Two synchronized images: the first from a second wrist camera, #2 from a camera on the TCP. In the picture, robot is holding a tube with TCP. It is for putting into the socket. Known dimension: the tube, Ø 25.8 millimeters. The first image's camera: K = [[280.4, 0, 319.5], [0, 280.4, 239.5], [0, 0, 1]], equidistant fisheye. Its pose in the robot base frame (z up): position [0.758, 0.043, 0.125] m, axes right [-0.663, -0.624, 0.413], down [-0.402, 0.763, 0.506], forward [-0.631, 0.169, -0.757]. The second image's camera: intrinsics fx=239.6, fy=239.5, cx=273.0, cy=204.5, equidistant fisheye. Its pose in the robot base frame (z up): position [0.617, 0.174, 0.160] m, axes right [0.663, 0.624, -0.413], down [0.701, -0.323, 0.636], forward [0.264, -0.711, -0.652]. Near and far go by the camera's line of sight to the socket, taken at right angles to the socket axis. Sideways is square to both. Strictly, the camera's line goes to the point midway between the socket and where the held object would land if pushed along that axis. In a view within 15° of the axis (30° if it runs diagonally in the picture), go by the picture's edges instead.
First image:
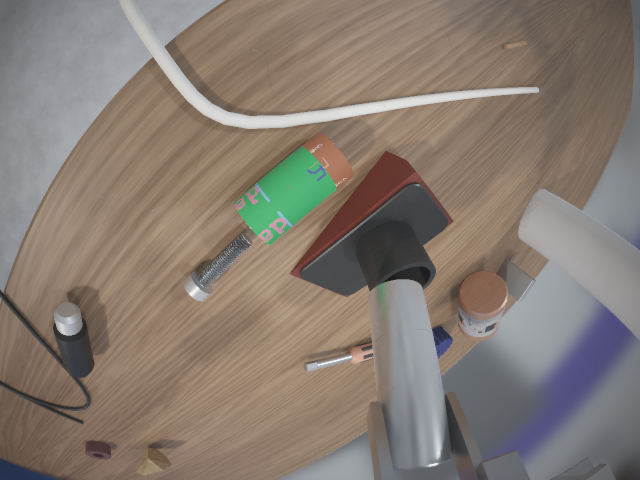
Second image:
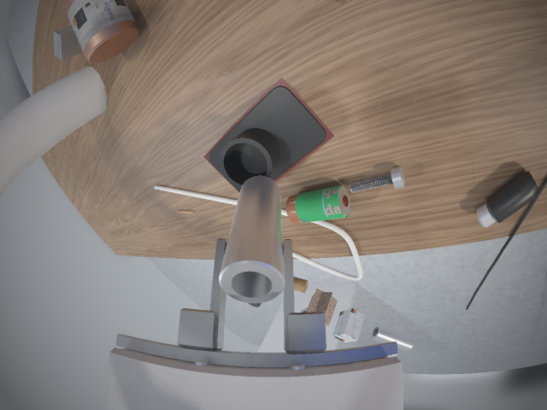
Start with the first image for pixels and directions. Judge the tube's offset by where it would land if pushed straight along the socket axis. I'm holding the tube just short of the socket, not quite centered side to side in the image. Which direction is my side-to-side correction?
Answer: Rightward.

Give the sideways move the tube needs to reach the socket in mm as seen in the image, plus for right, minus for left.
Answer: +6.3 mm

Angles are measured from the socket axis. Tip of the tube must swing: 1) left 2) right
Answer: 1

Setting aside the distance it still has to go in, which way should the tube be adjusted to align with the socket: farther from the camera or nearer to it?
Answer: Farther

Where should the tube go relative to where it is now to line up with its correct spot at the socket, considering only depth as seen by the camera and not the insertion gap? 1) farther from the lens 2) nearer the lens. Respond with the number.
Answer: 1
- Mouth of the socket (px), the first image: (404, 284)
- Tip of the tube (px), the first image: (395, 295)
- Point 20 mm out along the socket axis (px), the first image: (418, 316)
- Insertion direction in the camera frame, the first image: [-0.21, -0.72, 0.67]
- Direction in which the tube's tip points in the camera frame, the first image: [0.00, -0.74, 0.68]
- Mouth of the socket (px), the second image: (244, 165)
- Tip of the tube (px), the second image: (260, 194)
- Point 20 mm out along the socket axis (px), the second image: (234, 177)
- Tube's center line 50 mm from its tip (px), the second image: (255, 244)
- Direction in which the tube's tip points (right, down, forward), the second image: [0.00, -0.51, 0.86]
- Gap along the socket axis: 12.4 mm
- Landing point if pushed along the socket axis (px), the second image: (264, 185)
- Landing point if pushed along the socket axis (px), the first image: (386, 274)

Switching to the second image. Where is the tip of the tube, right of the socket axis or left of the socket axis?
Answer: Right

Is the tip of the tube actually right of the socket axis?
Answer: Yes
